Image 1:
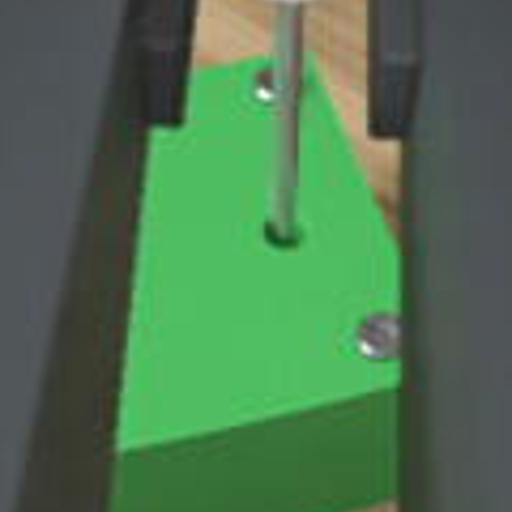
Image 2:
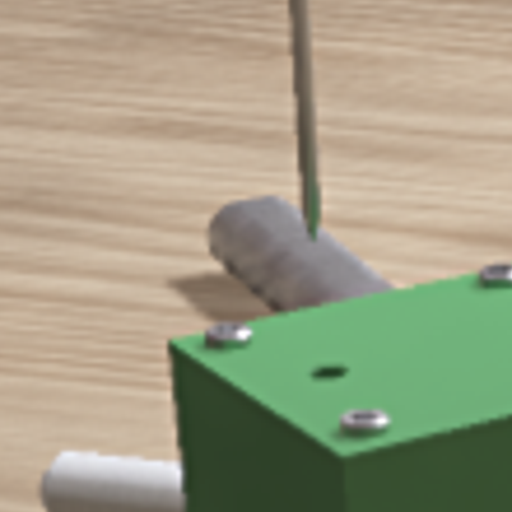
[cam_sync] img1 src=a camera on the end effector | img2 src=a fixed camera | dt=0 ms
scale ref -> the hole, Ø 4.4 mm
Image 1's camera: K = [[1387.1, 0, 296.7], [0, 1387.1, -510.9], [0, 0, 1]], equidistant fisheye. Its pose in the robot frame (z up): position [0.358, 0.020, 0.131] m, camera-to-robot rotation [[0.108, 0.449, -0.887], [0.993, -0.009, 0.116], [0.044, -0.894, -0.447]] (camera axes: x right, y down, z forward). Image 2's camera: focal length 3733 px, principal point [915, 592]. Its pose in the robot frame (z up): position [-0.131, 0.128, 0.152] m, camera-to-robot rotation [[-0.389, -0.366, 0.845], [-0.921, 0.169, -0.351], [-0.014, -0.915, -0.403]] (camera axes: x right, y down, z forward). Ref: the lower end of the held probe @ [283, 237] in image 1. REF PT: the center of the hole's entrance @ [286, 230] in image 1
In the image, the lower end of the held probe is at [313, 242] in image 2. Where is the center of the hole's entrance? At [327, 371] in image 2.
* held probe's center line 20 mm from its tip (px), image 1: [286, 114]
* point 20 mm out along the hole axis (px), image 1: [294, 123]
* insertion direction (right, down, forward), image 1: [-0.04, 0.89, 0.45]
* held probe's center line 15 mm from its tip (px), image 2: [306, 119]
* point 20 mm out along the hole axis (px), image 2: [313, 208]
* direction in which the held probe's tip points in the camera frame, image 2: [-0.01, 0.91, 0.40]
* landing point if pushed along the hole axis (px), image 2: [321, 345]
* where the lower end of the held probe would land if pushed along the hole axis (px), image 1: [278, 301]

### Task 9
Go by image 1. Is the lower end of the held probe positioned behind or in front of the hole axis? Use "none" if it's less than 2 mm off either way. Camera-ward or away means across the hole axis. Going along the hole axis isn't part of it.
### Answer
in front
